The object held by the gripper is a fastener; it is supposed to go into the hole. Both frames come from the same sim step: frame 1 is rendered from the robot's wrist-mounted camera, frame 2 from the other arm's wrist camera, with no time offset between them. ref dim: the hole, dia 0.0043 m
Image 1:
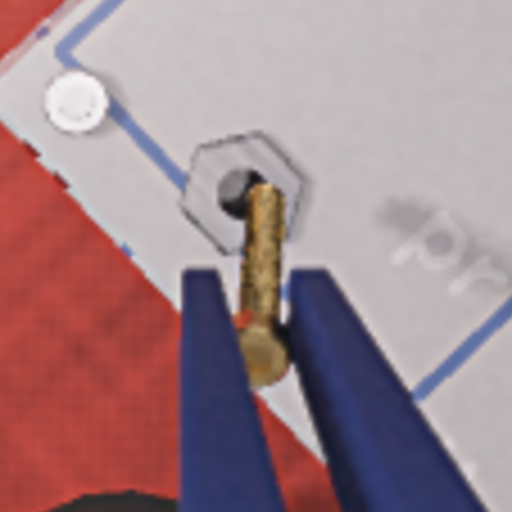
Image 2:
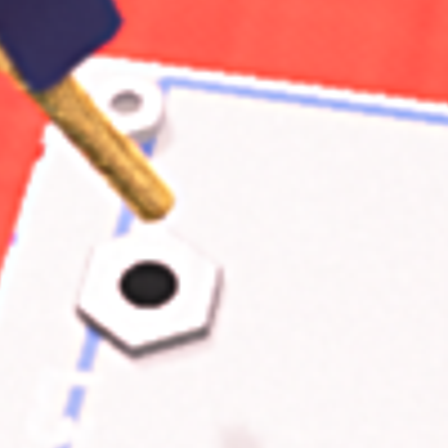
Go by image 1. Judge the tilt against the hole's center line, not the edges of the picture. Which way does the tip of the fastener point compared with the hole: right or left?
Right
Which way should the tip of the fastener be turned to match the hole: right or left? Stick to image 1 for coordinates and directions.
Left
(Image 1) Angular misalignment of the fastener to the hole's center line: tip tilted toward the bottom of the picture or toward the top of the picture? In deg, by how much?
22 degrees up
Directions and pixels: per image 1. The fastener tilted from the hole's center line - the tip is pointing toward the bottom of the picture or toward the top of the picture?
Up
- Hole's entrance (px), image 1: (243, 194)
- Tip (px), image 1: (266, 200)
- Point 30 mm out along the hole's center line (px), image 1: (307, 249)
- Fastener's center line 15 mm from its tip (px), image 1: (258, 305)
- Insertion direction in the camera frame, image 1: [0.00, 0.05, 1.00]
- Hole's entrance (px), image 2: (148, 284)
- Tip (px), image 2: (156, 205)
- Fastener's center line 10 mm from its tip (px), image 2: (83, 123)
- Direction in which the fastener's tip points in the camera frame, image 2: [0.48, 0.48, 0.74]
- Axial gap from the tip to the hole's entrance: 8.9 mm
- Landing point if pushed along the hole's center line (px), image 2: (160, 285)
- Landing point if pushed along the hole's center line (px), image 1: (250, 187)
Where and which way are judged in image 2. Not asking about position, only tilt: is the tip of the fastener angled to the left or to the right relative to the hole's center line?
Right
